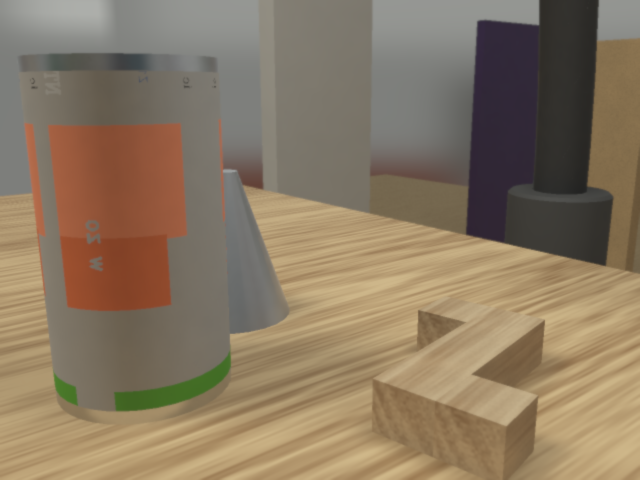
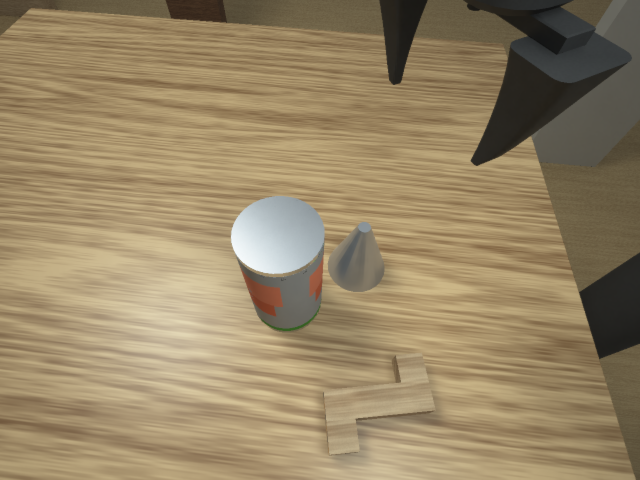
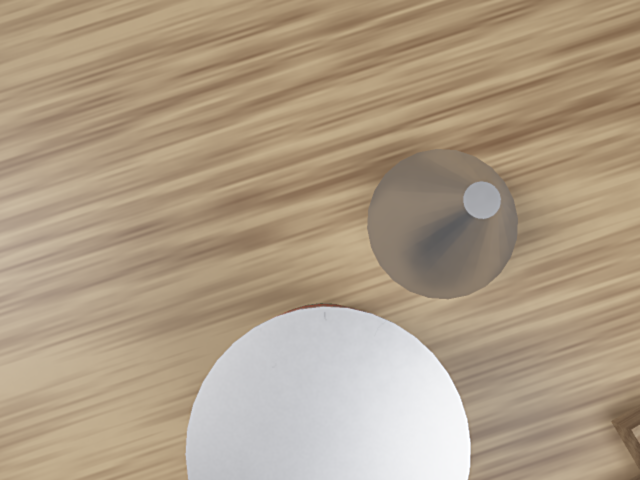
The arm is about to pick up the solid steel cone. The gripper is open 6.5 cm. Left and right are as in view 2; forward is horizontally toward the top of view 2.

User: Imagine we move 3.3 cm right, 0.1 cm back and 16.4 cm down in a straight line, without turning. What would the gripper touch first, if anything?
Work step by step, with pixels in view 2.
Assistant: Path of the gripper's tip: (432, 118) to (417, 269)
Height above the table: 21.2 cm to 4.9 cm
Nothing is in the way.
Answer: Nothing
